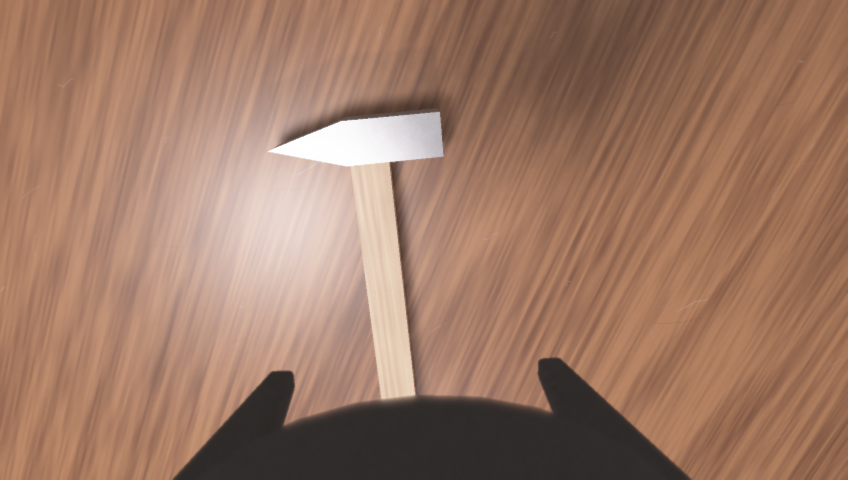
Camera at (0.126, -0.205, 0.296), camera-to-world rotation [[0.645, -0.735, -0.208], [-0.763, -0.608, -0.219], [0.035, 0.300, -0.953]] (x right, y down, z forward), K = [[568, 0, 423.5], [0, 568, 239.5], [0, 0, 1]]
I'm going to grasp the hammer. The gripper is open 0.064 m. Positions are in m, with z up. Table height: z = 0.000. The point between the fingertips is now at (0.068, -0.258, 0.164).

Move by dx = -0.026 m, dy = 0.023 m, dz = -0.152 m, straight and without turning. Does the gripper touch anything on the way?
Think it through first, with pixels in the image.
Path of the gripper's tip: (416, 374) to (342, 229)
Height above the table: 0.164 m to 0.012 m
Nothing is in the way.
Answer: No

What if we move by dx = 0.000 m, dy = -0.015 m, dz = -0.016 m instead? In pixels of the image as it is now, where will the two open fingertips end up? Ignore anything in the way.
(344, 379) and (561, 368)

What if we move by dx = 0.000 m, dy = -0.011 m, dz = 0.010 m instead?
(323, 427) and (579, 414)
